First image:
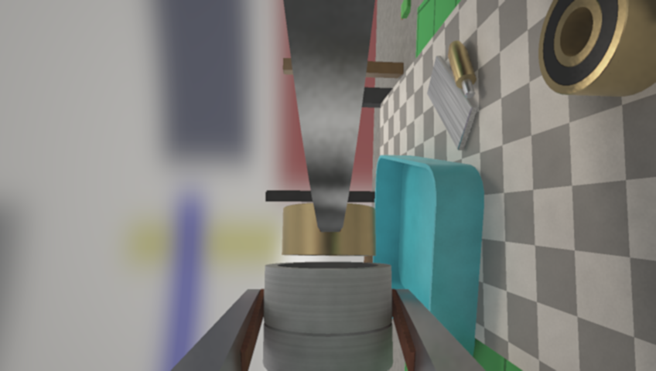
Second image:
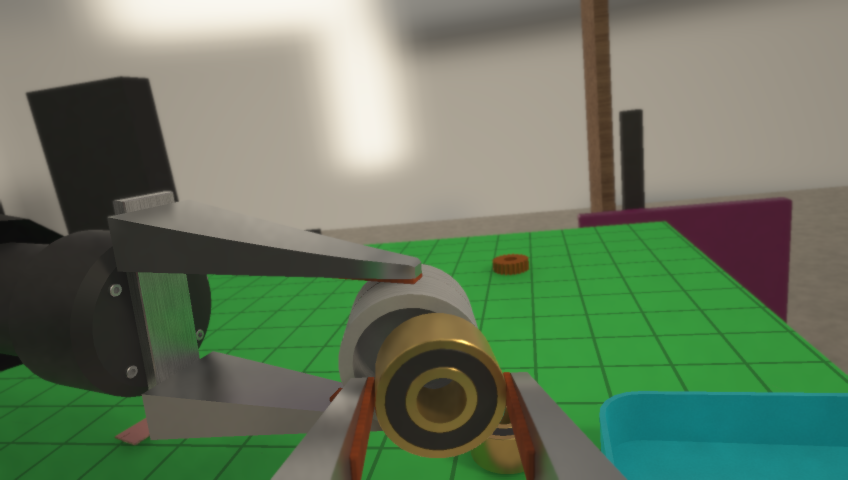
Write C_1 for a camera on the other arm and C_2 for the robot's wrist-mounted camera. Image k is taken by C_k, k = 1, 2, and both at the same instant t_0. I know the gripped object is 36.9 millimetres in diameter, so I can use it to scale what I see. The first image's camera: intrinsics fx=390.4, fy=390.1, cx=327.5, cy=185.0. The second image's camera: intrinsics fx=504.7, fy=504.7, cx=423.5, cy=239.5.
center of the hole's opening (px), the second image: x=412, y=363
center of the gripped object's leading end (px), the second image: x=434, y=368
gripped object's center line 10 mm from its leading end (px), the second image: x=438, y=385

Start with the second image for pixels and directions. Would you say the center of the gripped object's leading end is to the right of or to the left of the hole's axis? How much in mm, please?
7.0 mm right
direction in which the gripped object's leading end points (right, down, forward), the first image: [-0.01, 0.98, -0.19]
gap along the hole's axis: 3.2 mm
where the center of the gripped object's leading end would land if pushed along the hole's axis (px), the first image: x=328, y=263

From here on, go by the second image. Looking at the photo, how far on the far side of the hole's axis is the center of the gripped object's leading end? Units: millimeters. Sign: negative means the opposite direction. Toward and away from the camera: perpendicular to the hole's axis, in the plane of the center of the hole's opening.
0.4
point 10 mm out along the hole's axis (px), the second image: x=412, y=379
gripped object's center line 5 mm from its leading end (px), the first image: x=328, y=242
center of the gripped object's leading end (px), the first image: x=328, y=255

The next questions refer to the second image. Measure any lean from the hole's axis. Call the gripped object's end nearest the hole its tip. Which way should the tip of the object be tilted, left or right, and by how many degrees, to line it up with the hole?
Right, 3 degrees

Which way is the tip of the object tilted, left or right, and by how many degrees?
Left, 3 degrees
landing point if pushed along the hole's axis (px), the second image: x=434, y=363

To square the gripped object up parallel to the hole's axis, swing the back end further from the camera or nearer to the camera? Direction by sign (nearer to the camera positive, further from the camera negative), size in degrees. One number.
0
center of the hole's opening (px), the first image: x=327, y=264
